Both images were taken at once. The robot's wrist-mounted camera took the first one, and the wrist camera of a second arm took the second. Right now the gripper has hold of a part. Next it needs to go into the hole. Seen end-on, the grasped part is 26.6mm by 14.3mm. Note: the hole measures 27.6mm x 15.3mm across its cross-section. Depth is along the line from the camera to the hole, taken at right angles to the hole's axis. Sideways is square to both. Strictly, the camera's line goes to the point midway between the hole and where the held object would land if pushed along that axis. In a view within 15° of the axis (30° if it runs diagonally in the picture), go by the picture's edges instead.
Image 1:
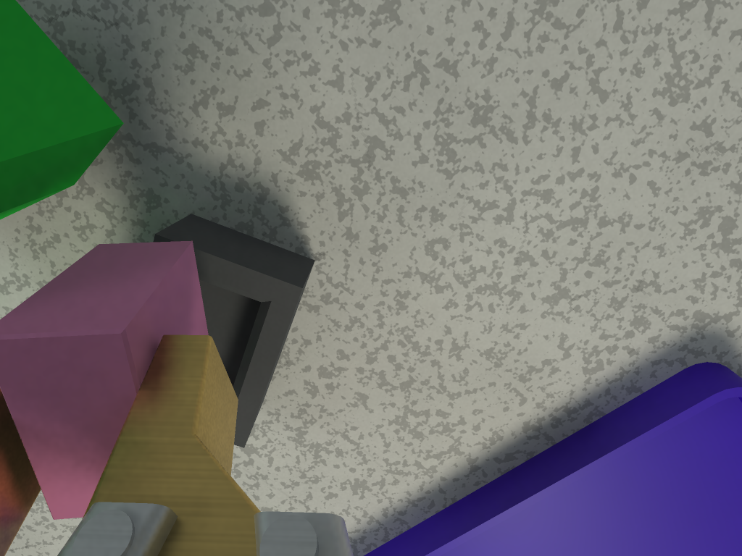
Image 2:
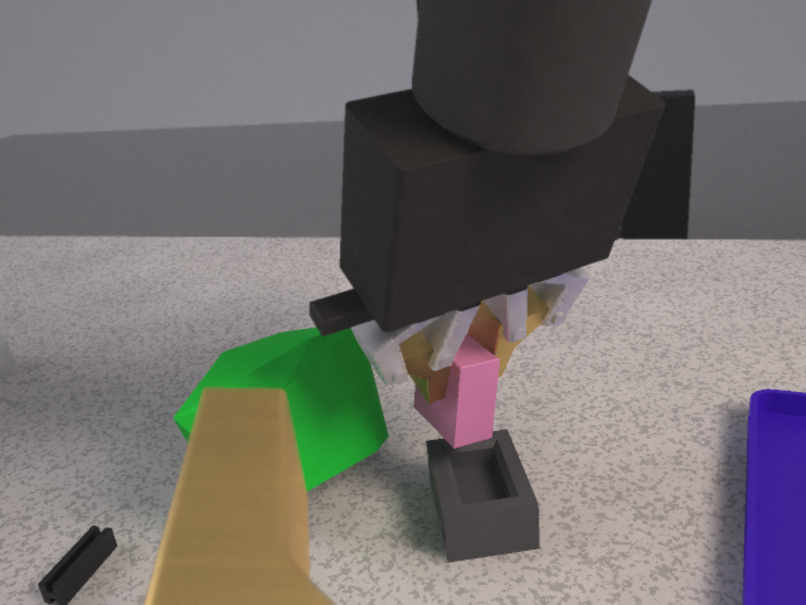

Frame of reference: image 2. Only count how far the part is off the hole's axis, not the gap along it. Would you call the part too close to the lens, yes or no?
No
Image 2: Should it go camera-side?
Yes.
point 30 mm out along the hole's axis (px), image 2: [472, 390]
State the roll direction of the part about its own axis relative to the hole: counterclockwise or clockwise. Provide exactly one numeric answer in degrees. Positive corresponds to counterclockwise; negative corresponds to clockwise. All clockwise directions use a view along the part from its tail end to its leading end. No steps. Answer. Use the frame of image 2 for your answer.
22
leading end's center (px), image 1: [162, 315]
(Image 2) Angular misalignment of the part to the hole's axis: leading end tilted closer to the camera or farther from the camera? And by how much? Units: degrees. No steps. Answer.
1 deg closer
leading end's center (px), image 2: [451, 423]
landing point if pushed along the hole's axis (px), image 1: [188, 290]
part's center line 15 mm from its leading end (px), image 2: [454, 383]
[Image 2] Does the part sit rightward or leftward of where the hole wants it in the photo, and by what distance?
Leftward, 7.5 mm
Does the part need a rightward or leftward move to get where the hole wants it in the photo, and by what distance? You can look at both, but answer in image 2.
Rightward, 7.5 mm
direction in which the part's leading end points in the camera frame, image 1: [-0.10, -0.41, 0.91]
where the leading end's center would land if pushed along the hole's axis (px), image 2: [454, 451]
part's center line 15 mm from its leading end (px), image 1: [130, 365]
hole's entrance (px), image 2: [478, 469]
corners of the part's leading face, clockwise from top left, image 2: [413, 408], [449, 399], [491, 438], [454, 449]
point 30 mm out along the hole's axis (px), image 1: [128, 452]
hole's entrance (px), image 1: [203, 350]
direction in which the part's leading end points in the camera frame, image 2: [-0.04, 0.92, 0.40]
